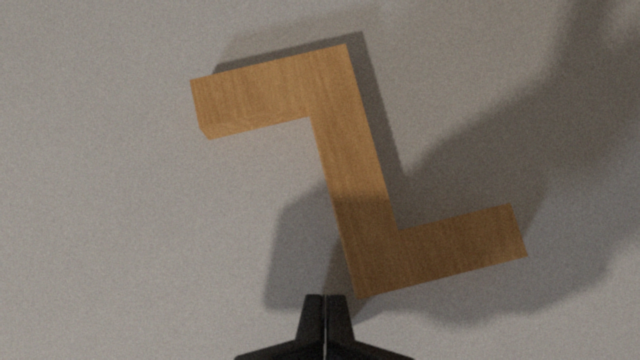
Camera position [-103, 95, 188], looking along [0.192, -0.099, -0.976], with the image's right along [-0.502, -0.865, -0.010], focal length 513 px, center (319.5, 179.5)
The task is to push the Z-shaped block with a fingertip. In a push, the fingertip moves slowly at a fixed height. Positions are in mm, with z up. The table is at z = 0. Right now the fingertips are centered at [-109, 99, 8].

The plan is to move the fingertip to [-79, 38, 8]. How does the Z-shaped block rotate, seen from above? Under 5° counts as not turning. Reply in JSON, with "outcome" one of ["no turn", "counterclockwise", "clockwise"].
{"outcome": "counterclockwise"}
